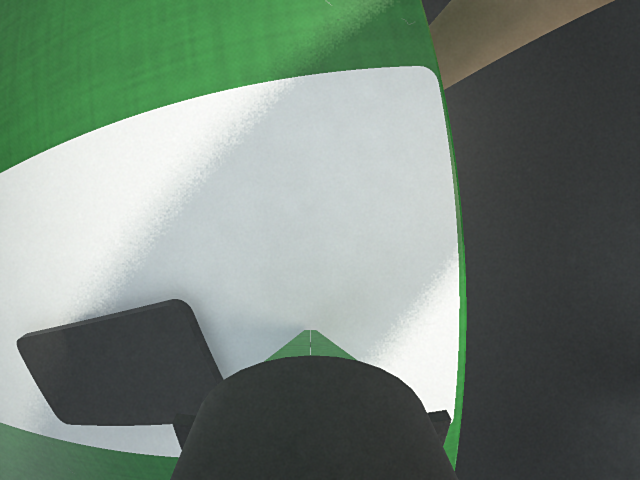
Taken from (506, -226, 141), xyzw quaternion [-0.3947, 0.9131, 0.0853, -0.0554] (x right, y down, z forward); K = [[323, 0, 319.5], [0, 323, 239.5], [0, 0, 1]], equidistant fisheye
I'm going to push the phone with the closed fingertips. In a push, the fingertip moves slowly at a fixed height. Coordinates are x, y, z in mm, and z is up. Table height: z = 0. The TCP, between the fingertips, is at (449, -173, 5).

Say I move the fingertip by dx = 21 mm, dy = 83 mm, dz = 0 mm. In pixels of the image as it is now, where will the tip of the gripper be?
(178, 399)

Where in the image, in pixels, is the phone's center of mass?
(106, 376)

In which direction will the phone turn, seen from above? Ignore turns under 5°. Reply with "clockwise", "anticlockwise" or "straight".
clockwise

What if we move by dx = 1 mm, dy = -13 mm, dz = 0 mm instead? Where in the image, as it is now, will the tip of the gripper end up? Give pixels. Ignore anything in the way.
(328, 324)
